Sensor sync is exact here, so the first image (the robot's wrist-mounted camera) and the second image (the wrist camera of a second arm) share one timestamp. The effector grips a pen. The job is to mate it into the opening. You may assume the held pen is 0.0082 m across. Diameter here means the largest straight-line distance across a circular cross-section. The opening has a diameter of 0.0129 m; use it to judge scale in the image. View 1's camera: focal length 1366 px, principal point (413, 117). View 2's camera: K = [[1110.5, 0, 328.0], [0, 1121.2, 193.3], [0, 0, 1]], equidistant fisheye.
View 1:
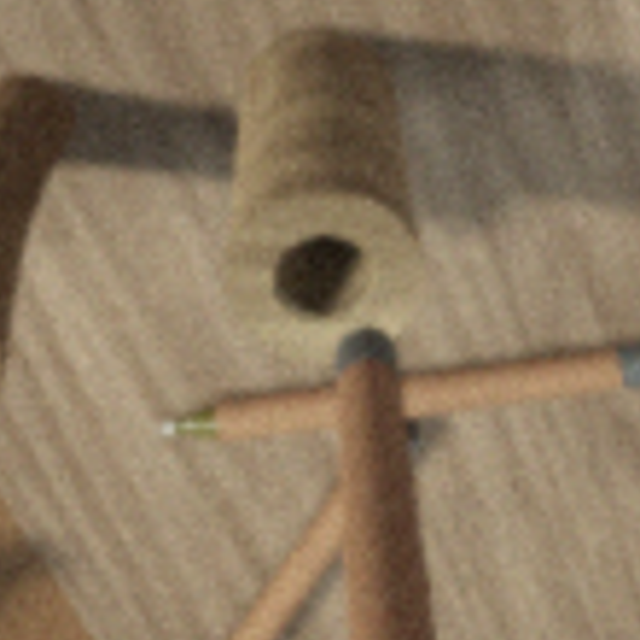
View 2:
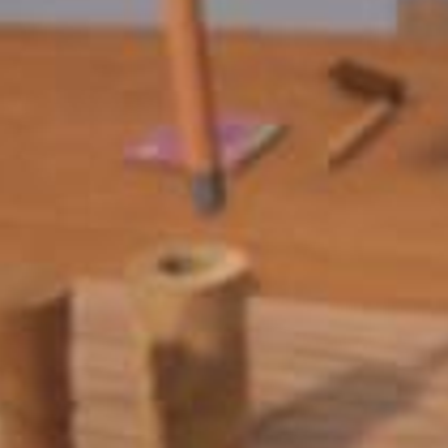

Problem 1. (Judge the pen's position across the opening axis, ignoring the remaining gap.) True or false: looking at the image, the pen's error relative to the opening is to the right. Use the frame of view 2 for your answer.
True
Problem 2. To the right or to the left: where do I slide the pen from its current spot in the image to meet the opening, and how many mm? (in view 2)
To the left, 6.1 mm
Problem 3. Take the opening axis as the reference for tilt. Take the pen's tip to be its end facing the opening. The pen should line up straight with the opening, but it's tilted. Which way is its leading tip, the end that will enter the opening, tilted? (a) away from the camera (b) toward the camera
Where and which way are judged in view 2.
b
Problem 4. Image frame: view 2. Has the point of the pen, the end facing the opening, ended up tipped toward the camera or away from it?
Toward the camera
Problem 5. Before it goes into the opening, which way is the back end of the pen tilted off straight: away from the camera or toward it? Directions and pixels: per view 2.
The back end is tilted 4° away from the camera.
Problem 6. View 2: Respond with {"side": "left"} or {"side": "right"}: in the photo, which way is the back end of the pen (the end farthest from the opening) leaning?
{"side": "left"}
